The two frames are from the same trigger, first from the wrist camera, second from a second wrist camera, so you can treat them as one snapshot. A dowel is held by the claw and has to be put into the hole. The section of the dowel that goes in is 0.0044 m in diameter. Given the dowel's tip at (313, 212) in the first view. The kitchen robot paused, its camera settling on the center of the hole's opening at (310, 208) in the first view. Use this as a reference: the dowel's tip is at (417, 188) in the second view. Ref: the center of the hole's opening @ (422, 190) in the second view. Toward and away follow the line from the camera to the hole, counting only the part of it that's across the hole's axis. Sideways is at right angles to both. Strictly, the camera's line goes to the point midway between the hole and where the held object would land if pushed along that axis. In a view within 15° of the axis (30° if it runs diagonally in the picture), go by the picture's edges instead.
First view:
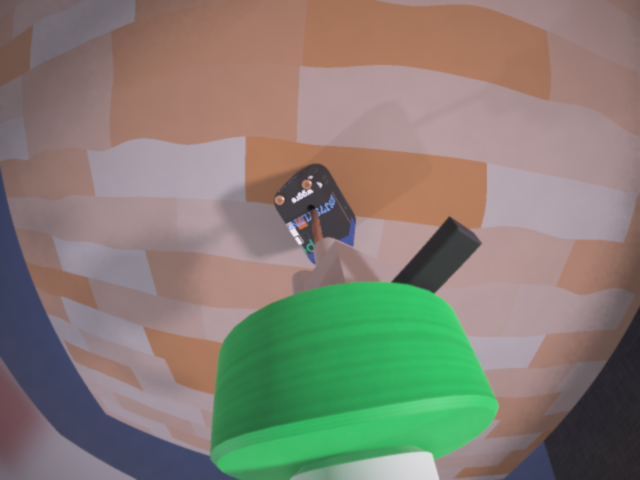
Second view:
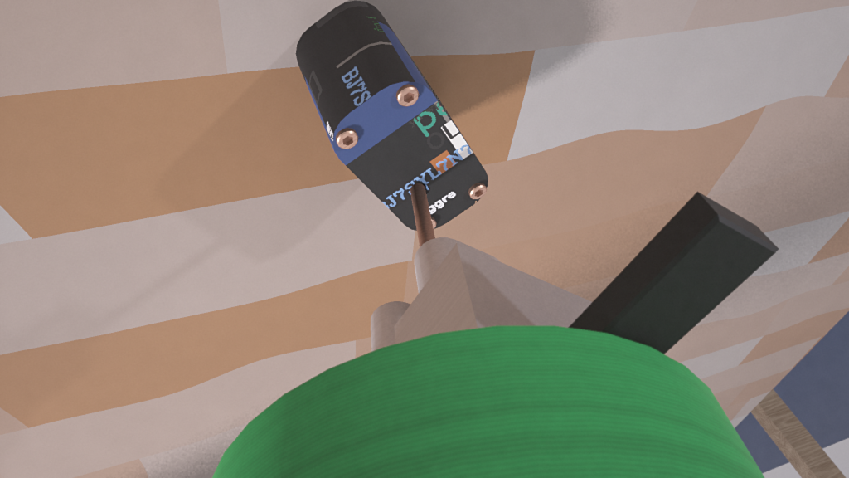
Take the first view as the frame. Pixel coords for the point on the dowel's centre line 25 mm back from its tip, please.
(318, 237)

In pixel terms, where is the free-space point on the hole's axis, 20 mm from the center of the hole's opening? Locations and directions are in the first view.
(304, 221)

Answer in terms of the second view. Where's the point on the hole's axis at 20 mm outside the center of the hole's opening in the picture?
(446, 237)

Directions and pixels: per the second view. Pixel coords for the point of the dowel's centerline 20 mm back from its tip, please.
(424, 227)

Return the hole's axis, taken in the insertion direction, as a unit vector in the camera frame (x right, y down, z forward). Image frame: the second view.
[-0.35, -0.70, 0.62]

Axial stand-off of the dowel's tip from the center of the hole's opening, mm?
0.7 mm

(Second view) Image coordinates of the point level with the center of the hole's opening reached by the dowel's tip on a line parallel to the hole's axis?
(416, 187)

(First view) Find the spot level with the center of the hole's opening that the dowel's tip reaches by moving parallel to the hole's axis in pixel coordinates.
(313, 211)

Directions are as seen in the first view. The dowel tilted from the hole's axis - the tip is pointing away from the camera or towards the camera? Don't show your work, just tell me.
towards

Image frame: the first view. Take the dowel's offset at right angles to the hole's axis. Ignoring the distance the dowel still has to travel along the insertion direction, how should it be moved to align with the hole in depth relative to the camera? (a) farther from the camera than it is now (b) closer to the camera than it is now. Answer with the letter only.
b

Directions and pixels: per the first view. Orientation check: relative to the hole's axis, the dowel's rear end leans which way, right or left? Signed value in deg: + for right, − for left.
18

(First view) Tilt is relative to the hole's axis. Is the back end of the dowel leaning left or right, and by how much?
Right, 18°
